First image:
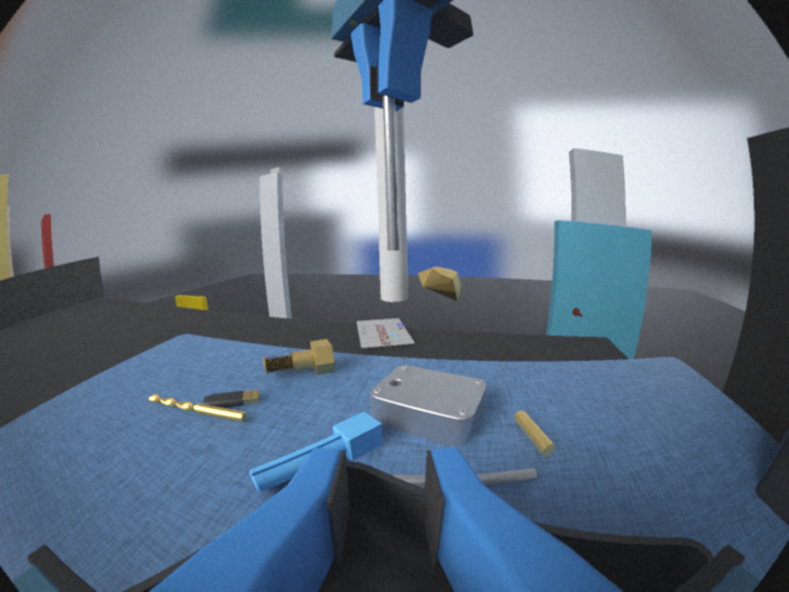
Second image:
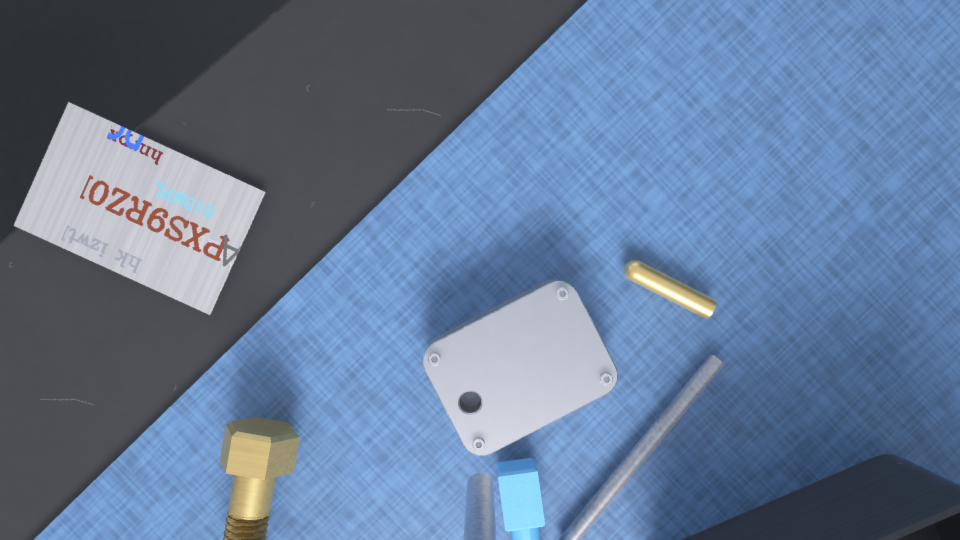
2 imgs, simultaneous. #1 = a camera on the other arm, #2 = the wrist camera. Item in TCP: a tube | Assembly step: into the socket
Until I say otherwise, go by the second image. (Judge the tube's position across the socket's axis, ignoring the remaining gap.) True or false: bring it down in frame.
False
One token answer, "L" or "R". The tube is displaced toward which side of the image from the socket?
R
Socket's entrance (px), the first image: (395, 382)
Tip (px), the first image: (393, 250)
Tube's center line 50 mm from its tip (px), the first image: (390, 159)
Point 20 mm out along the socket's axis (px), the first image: (395, 354)
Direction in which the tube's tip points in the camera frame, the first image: [0.03, 0.97, 0.24]
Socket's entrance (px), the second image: (470, 402)
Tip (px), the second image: (480, 486)
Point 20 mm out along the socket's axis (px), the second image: (469, 415)
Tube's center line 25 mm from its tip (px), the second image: (480, 528)
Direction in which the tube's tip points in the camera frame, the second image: [0.00, -0.02, 1.00]
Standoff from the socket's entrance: 82.6 mm
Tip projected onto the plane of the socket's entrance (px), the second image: (480, 408)
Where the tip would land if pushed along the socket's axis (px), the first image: (396, 385)
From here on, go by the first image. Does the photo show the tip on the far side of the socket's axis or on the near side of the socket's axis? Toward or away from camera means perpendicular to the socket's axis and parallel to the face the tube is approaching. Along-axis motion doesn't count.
Near side
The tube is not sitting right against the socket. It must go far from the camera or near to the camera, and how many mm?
Far from the camera, by 4.2 mm.
